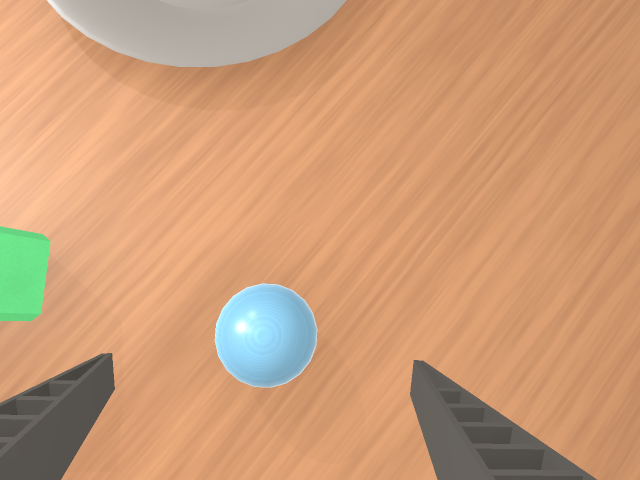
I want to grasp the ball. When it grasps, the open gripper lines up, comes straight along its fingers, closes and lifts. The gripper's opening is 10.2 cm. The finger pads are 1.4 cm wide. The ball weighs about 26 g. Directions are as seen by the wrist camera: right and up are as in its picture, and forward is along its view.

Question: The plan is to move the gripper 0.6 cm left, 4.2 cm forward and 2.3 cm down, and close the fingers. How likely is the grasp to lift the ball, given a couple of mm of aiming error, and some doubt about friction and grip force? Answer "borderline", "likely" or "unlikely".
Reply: unlikely

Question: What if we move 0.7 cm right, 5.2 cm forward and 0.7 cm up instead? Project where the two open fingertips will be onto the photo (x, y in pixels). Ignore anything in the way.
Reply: [182, 323] and [404, 329]
